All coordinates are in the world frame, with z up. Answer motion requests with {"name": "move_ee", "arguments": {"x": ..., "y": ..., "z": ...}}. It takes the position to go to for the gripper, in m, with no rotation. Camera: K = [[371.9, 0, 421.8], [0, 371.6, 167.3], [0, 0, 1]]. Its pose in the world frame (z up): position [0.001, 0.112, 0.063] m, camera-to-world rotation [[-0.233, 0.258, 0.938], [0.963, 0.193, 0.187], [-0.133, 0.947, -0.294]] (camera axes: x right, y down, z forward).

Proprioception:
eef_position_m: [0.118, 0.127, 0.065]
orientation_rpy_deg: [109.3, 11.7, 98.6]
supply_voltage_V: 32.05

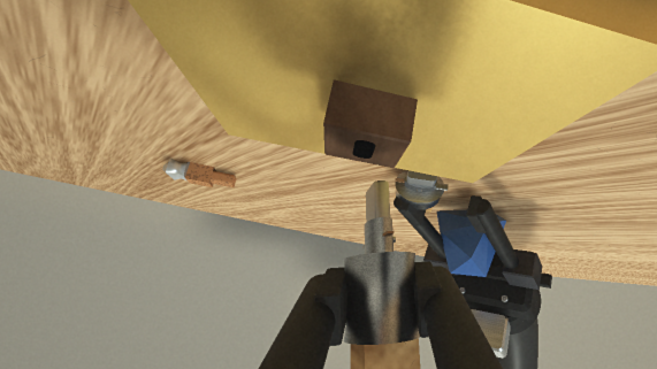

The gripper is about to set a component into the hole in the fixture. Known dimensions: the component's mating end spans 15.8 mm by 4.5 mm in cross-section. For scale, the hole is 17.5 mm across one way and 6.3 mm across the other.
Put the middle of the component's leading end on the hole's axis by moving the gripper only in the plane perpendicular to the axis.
{"name": "move_ee", "arguments": {"x": 0.117, "y": 0.121, "z": 0.065}}
